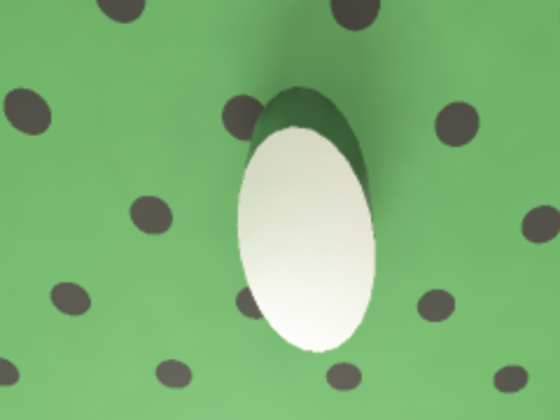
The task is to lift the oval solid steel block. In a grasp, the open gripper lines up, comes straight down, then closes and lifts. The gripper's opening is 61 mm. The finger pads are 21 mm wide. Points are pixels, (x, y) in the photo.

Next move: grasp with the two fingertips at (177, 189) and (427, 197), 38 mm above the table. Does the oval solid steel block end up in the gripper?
No.
